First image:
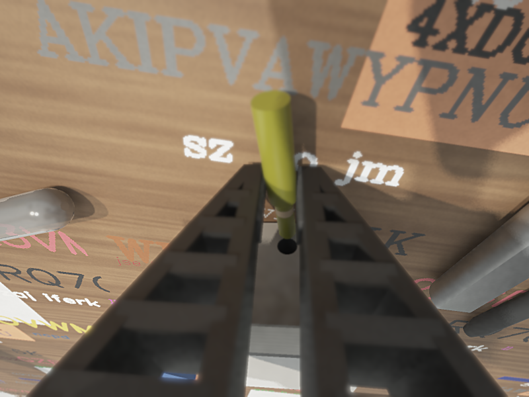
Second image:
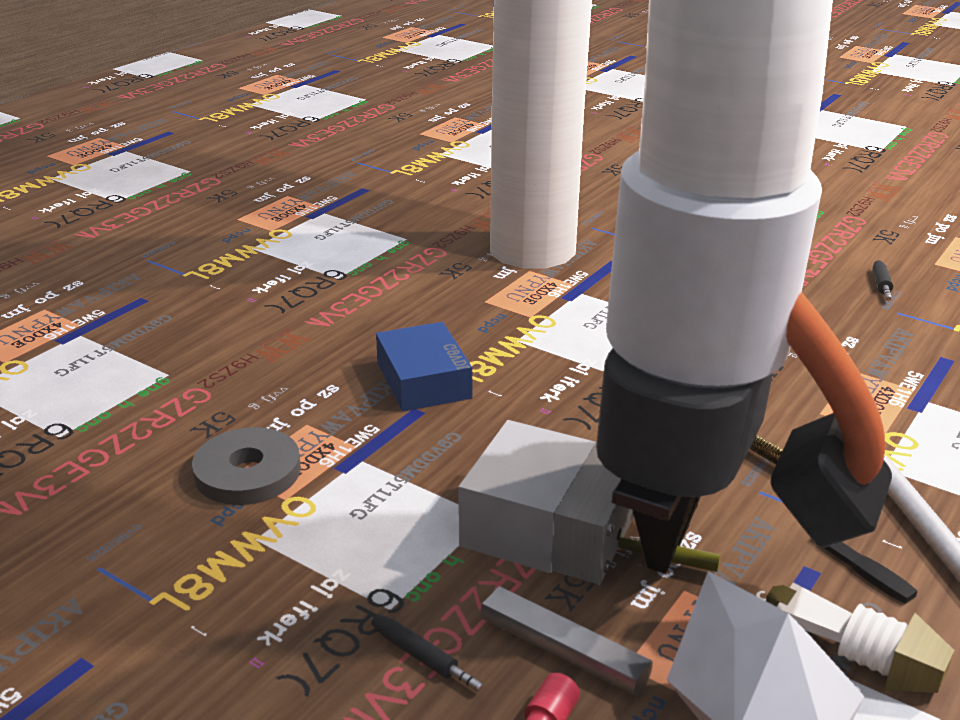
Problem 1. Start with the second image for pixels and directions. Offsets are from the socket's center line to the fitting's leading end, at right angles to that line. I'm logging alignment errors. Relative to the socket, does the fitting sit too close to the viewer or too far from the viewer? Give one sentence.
It sits too far from the viewer.
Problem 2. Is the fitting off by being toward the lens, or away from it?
Away from the lens, 2.7 mm.
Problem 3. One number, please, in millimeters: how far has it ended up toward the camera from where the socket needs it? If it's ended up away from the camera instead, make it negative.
-2.7 mm
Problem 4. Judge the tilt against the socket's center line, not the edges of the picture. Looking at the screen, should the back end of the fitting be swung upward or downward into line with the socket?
downward
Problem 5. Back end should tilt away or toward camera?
toward
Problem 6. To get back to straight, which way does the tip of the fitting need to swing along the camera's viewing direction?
Away from the camera
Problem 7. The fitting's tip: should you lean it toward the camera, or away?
away
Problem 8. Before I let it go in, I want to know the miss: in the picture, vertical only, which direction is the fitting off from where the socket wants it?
Down
